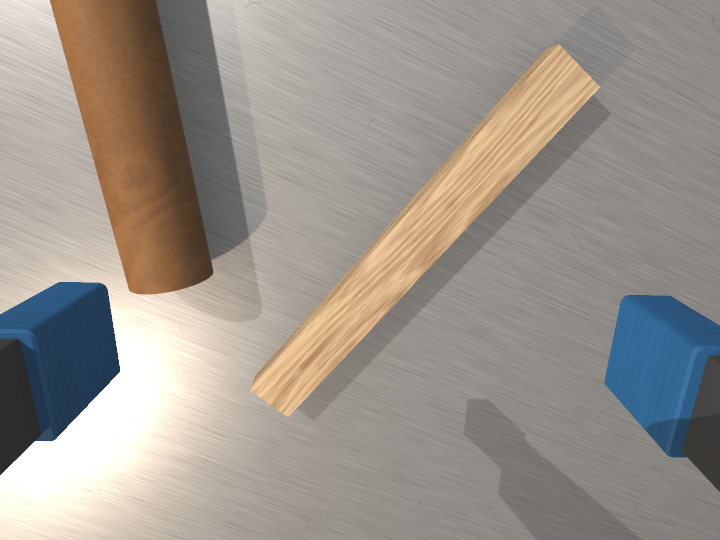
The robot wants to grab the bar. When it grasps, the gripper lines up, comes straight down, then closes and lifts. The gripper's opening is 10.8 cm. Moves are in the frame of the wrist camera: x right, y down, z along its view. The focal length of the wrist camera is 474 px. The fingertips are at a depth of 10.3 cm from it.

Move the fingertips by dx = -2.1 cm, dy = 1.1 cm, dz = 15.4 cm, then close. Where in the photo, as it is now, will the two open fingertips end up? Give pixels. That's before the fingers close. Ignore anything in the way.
[222, 315] and [421, 319]

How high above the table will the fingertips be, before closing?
0.6 cm

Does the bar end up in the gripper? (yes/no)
yes

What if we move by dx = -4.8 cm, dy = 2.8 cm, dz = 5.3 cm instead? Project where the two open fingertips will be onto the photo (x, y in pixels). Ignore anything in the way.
[52, 394] and [378, 402]

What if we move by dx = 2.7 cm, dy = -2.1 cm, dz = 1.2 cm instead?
[252, 237] and [696, 247]
